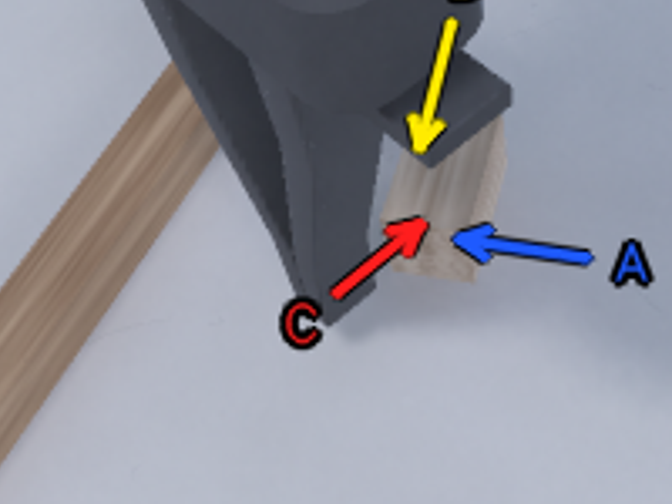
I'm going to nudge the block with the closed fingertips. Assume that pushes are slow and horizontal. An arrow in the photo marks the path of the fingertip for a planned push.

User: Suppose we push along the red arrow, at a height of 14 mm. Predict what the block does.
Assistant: It slides along with almost no turn.
